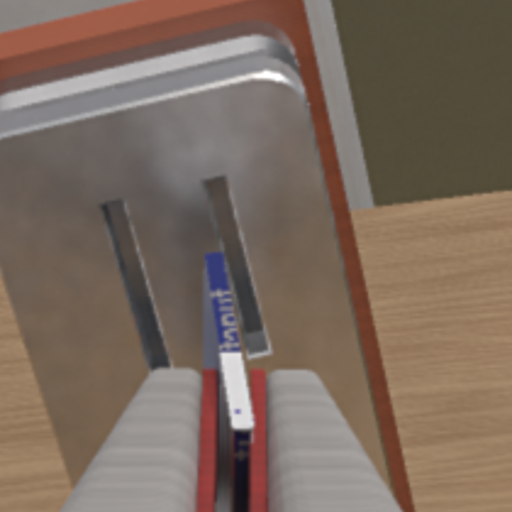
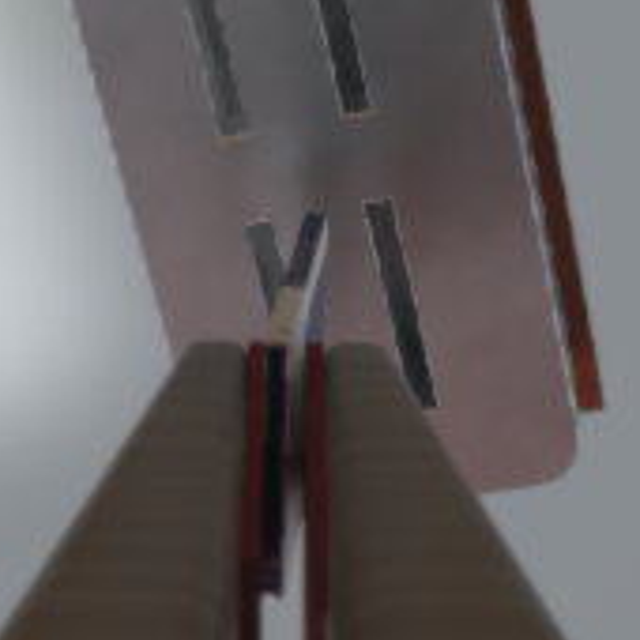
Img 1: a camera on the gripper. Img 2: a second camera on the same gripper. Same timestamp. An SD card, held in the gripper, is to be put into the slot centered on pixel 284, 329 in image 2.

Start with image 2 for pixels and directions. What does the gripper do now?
Swing the SD card's back end 3.2 deg to the right and 5.1 deg further from the camera, pivoting on its leading end. Twist it 13.6 deg anticlockwise, as seen from its back end. Move the SD card 3 mm to the left and 5 mm further from the camera. Then slide it straight in.
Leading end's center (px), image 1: (212, 338)
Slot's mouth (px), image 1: (237, 269)
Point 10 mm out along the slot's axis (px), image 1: (242, 309)
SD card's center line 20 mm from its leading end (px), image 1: (228, 445)
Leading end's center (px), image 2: (313, 327)
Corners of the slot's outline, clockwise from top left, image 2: (245, 226), (270, 221), (322, 427), (298, 431)
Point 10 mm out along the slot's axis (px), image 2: (277, 376)
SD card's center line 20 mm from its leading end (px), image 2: (290, 413)
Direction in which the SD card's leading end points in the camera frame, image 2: [0.11, -0.34, 0.94]
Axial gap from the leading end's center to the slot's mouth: 8 mm
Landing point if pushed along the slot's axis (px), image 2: (318, 289)
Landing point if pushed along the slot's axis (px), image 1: (208, 304)
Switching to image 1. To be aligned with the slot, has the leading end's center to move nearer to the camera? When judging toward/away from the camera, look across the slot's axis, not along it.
Yes
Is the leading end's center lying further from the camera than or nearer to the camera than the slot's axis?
Further
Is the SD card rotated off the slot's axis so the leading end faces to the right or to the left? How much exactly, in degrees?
2.0 deg left
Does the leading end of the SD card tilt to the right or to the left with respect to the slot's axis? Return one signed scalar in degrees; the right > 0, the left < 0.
-2.0
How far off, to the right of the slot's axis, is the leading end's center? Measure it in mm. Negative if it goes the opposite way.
-4
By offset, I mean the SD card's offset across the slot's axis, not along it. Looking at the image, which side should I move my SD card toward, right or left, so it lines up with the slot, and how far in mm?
Right, 4 mm
